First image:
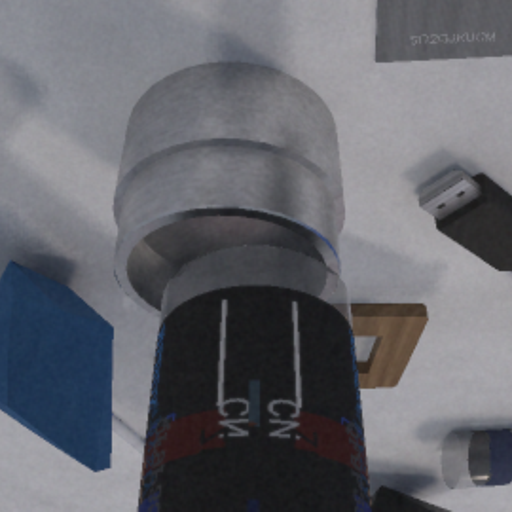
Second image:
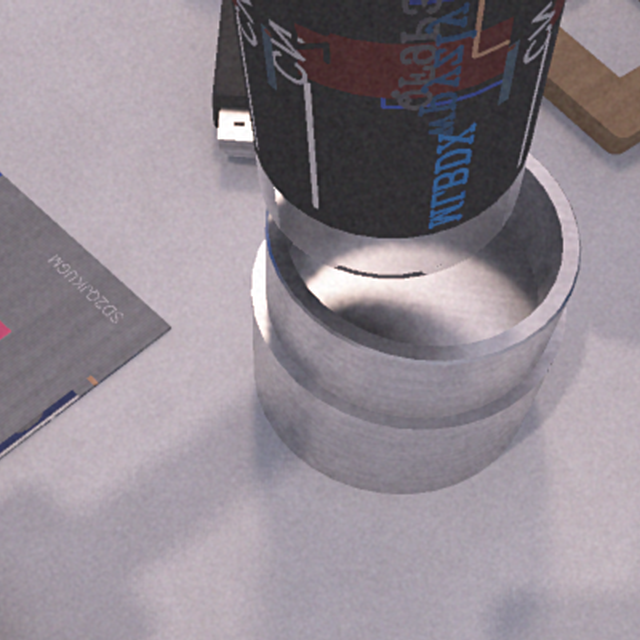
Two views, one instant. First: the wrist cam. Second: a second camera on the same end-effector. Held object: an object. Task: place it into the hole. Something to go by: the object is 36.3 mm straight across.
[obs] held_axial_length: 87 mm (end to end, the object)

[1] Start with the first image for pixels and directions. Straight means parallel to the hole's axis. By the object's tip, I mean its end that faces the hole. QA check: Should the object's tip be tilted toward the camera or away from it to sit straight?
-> The tip should be tilted 7° toward the camera.

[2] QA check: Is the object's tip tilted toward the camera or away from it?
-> The tip is tilted 7° away from the camera.

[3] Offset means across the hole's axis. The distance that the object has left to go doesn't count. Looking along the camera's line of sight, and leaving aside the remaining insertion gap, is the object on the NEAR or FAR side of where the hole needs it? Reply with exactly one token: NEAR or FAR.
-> NEAR

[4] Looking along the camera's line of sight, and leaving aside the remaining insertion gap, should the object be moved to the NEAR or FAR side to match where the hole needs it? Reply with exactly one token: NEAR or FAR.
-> FAR

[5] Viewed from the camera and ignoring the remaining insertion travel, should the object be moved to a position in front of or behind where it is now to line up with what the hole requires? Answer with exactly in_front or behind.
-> behind

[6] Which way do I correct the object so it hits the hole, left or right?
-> left

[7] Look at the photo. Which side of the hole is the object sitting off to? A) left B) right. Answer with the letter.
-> B

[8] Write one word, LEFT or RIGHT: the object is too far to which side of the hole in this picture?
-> RIGHT
